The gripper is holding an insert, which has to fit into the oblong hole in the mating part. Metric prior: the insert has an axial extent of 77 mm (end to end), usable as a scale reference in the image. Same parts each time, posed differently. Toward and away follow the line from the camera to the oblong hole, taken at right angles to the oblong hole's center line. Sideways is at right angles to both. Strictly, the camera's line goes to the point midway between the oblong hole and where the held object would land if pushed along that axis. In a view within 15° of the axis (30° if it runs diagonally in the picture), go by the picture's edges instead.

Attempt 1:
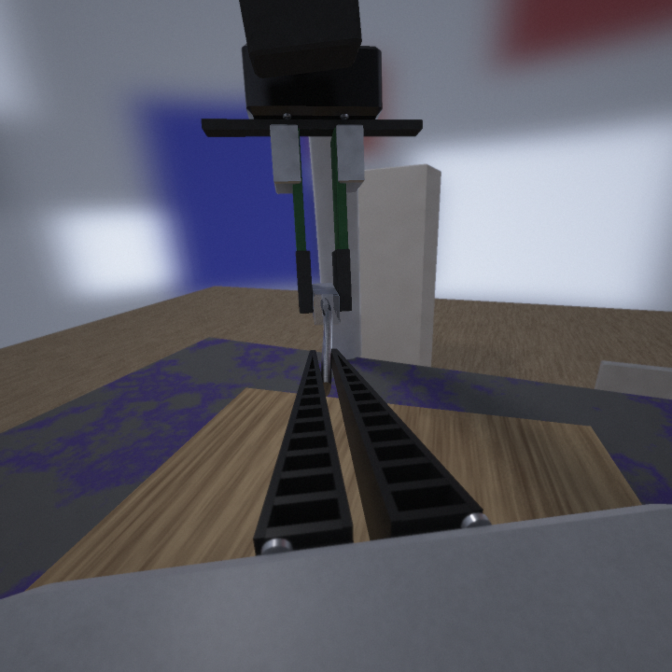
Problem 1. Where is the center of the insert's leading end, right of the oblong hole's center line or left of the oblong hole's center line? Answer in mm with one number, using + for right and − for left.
-0.1

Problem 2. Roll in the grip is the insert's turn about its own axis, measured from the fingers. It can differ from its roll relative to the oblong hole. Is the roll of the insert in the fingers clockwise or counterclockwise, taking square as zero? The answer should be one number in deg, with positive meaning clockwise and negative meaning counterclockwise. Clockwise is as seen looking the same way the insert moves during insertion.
16

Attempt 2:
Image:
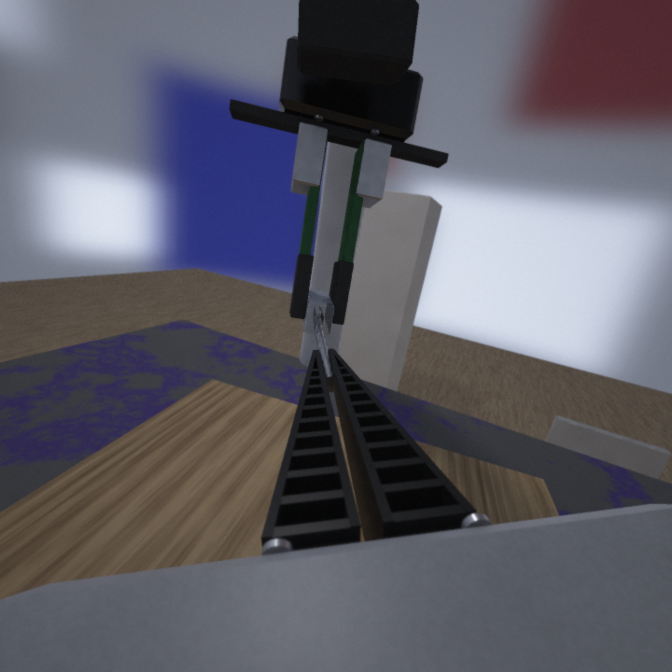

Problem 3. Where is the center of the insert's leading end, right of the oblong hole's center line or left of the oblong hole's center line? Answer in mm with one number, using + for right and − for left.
-2.0

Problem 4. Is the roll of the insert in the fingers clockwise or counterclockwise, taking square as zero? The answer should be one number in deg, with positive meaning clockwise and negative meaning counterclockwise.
0

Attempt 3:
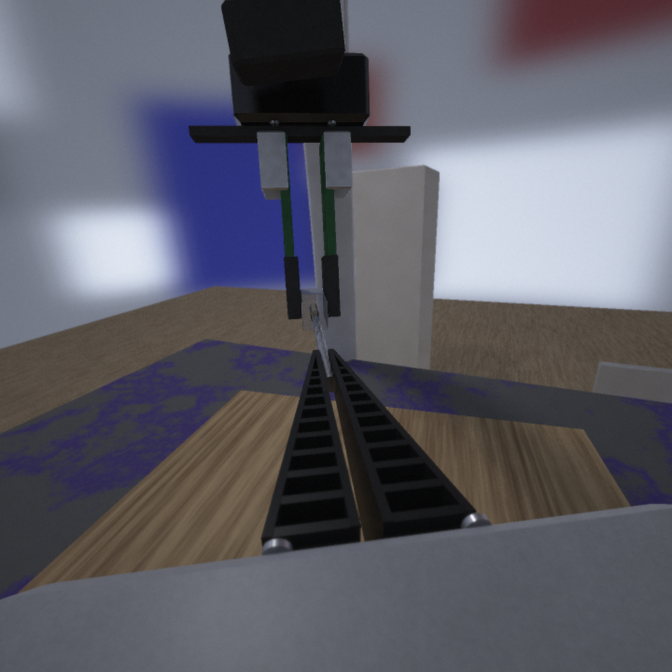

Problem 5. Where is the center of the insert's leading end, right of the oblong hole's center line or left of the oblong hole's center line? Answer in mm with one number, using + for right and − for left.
0.0

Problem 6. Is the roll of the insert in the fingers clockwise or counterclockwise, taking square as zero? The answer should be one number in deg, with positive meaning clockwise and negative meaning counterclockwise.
0

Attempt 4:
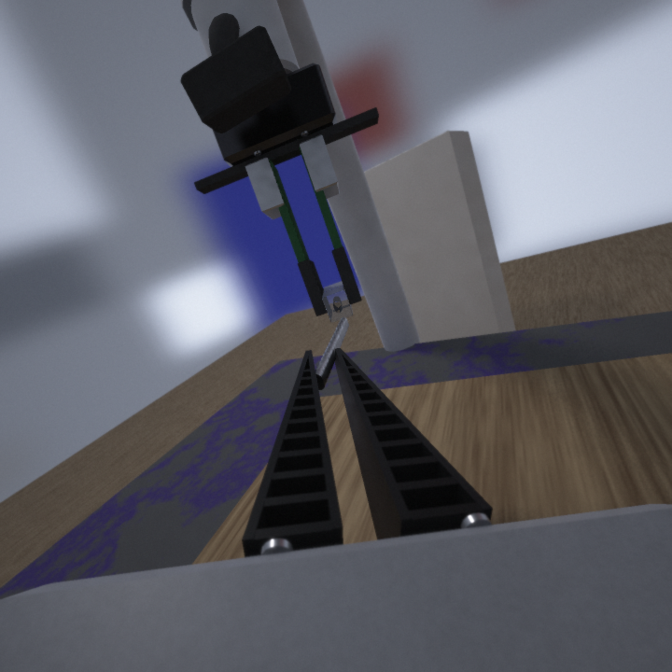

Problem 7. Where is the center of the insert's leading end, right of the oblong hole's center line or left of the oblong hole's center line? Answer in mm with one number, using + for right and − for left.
3.9

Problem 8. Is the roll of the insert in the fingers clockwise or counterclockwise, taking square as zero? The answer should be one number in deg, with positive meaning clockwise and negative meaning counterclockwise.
-19

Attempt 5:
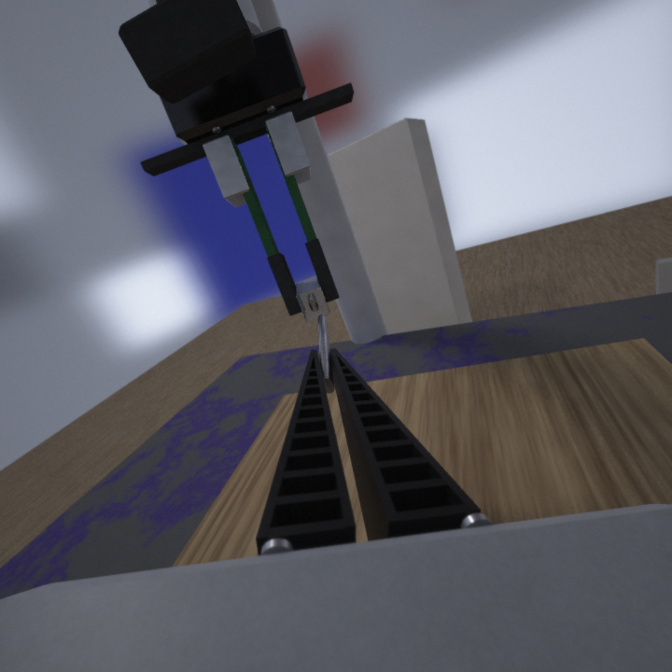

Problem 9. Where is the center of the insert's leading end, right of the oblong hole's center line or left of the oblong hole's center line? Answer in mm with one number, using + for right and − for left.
2.9

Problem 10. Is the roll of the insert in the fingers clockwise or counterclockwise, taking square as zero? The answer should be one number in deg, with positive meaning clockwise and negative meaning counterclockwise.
-22

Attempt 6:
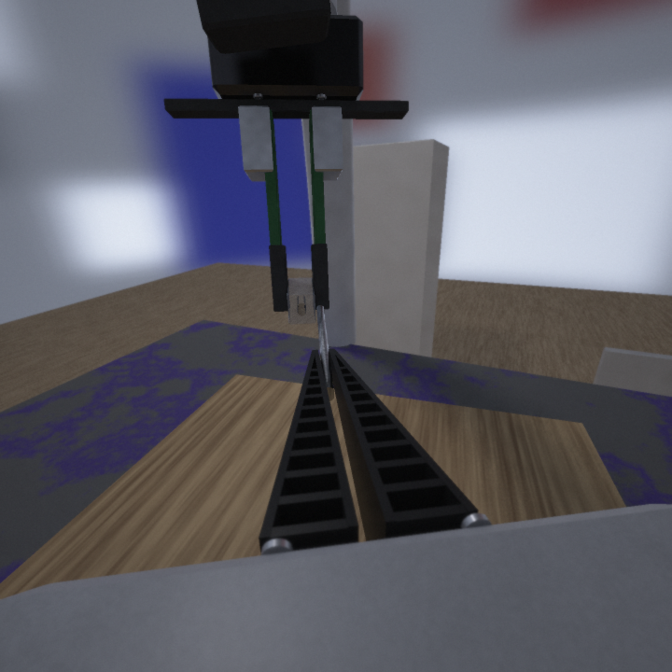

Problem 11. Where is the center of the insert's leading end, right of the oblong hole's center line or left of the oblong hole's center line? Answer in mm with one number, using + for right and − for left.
10.8

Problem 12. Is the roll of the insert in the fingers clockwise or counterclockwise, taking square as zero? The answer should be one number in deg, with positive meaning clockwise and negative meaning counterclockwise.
0

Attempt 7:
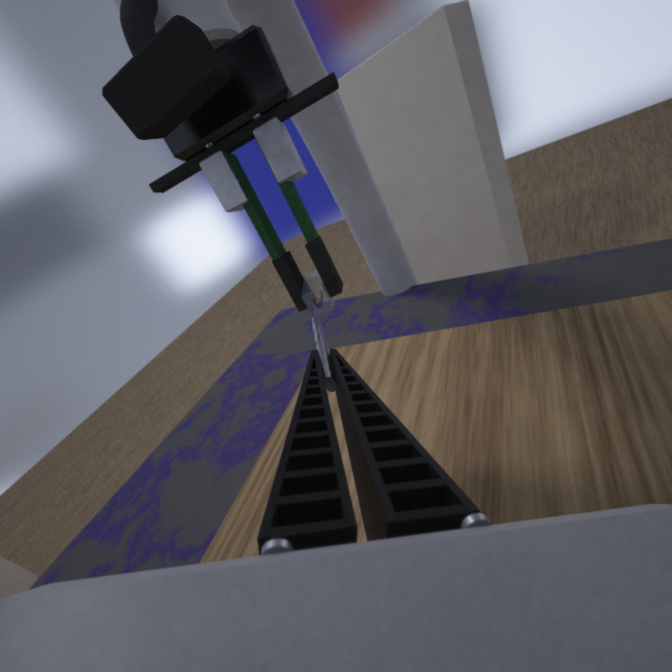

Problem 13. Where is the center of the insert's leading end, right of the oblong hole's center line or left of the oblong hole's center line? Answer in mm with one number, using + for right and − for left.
-0.9

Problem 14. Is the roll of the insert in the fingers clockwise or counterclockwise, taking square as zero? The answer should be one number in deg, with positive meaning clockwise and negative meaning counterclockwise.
-29

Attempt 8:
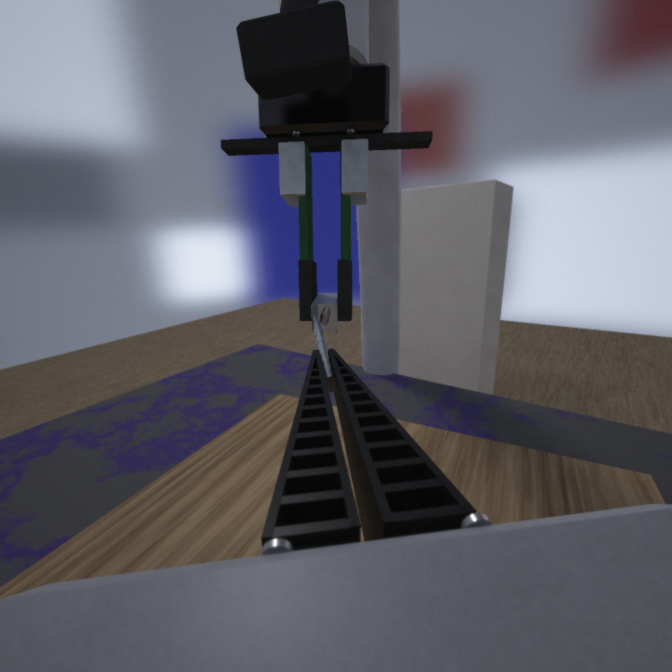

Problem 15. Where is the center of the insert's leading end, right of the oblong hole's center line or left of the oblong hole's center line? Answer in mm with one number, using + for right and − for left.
-3.9

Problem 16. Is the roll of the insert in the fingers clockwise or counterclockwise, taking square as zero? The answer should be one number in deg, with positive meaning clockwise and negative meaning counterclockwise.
0
